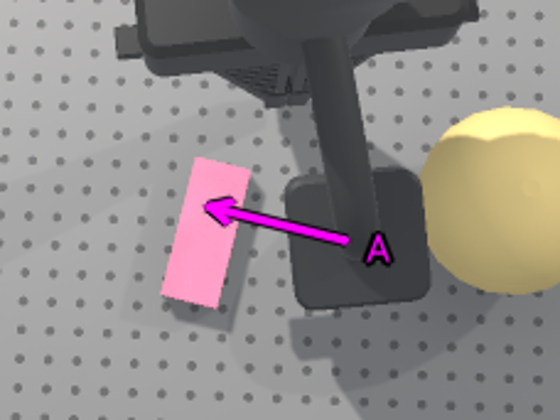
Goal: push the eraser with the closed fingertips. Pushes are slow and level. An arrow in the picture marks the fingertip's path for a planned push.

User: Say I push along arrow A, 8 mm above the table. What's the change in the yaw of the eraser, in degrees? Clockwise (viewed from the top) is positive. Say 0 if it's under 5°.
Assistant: -37
